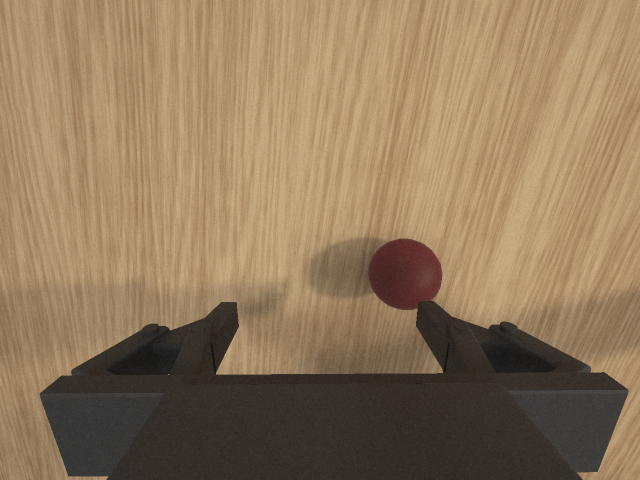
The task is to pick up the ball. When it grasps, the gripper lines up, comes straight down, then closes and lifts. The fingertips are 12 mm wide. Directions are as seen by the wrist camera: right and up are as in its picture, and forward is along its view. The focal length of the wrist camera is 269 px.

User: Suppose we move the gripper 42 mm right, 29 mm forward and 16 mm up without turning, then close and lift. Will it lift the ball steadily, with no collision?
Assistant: Yes

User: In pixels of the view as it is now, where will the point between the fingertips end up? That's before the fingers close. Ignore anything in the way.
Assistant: (408, 267)
